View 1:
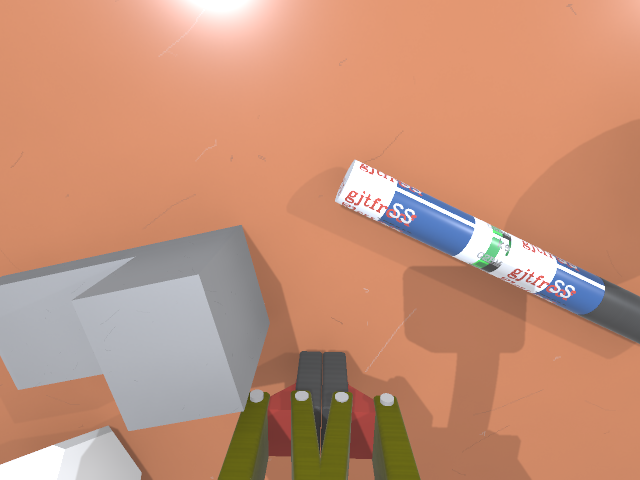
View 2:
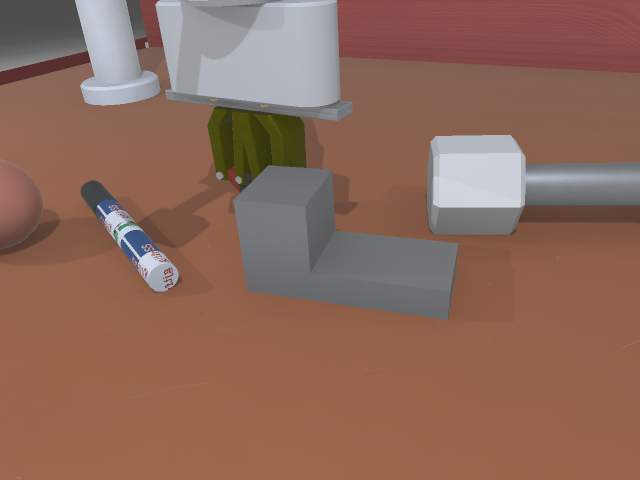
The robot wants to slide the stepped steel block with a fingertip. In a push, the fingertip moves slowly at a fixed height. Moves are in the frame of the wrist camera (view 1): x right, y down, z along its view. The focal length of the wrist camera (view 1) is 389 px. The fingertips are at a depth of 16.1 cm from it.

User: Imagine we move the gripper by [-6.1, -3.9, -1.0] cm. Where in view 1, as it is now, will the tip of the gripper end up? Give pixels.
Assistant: [165, 282]

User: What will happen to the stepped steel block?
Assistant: It slides, and turns counterclockwise by about 20° (seen from above).

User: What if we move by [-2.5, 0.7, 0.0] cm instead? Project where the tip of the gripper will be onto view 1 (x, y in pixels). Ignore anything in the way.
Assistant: [261, 390]
